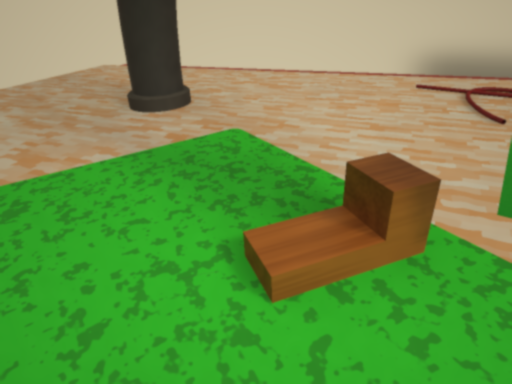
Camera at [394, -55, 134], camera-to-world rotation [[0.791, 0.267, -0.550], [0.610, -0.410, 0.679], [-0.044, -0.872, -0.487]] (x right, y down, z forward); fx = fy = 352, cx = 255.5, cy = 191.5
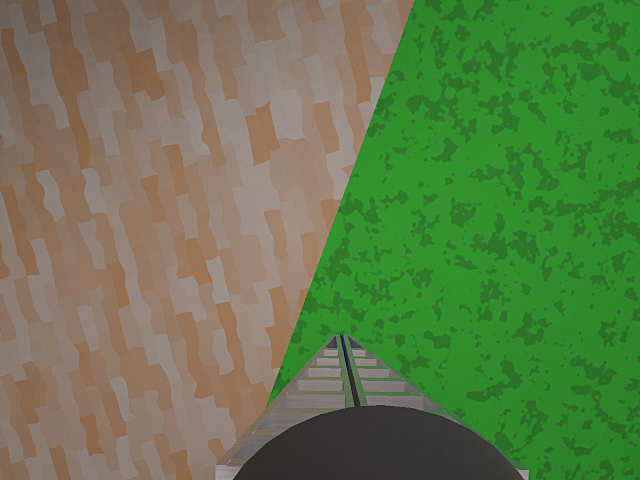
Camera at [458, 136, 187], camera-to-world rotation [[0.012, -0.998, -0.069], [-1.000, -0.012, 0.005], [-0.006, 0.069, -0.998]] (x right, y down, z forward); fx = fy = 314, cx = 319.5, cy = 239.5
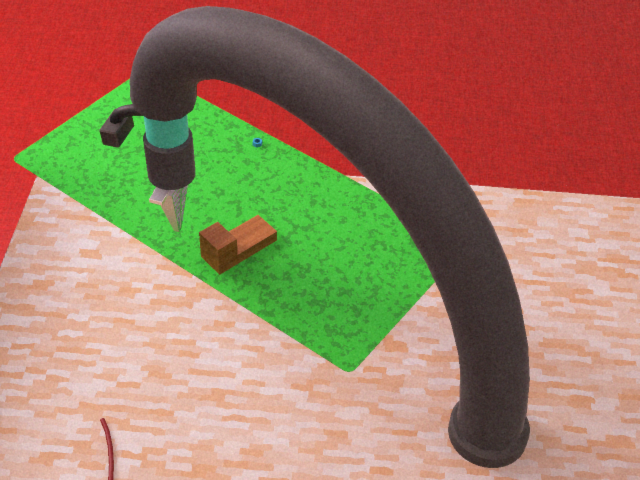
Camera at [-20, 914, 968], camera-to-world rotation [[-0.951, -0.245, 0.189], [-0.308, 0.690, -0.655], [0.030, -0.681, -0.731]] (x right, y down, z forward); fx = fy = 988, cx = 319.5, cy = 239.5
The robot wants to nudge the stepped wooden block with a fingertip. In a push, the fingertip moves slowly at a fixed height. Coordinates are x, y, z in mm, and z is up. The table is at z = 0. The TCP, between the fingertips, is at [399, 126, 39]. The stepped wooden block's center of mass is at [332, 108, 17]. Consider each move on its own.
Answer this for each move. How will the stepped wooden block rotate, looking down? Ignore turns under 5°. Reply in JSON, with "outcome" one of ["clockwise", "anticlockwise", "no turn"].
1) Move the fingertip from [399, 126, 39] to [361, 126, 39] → {"outcome": "anticlockwise"}
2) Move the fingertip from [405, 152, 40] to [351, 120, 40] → {"outcome": "no turn"}
